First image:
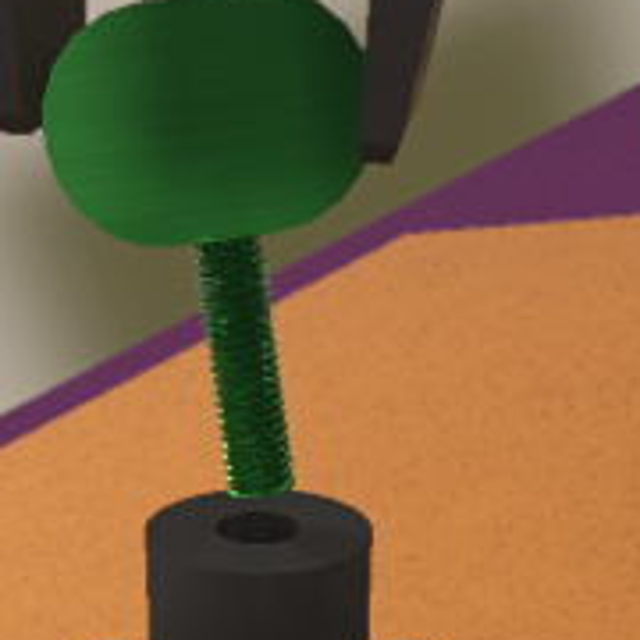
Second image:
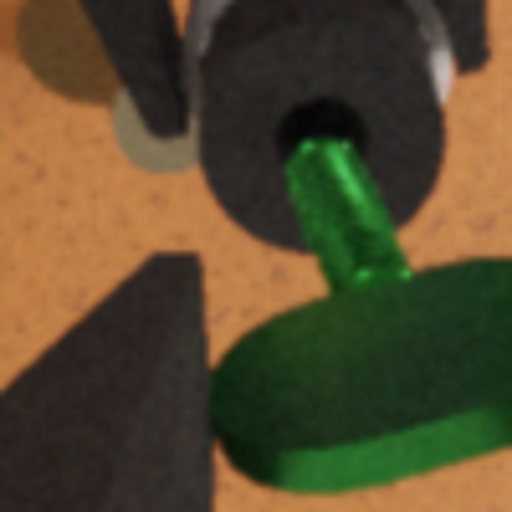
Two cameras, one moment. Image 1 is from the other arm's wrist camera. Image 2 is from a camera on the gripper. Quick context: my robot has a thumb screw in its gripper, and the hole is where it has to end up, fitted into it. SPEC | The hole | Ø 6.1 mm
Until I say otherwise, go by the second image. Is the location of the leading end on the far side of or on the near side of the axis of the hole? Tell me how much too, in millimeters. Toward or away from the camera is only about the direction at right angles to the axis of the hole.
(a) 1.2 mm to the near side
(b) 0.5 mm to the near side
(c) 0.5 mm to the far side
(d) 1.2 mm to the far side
d

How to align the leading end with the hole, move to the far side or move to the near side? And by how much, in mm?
1.2 mm to the near side

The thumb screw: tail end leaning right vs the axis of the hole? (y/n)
Yes

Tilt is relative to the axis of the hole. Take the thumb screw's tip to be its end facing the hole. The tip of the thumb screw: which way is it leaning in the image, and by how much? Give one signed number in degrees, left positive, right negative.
8°

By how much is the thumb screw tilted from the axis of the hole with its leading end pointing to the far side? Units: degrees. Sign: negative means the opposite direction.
-4
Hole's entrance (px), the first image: [258, 527]
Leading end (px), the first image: [262, 489]
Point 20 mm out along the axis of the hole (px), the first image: [258, 236]
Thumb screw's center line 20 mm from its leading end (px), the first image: [220, 194]
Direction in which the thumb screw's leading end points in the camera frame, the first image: [0.13, 0.93, 0.34]
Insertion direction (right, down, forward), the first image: [0.00, 0.91, 0.42]
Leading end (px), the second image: [323, 174]
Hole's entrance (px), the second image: [322, 142]
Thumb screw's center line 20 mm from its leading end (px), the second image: [390, 328]
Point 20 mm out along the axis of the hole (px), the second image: [333, 274]
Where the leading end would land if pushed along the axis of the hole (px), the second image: [322, 160]
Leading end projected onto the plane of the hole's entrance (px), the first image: [262, 521]

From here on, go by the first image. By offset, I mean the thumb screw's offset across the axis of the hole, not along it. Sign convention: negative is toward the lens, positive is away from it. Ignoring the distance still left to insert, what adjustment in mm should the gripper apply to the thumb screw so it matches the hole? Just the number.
-1.2

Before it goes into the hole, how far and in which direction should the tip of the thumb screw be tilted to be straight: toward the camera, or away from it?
5° away from the camera

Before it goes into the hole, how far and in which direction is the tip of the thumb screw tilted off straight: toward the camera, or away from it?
5° toward the camera
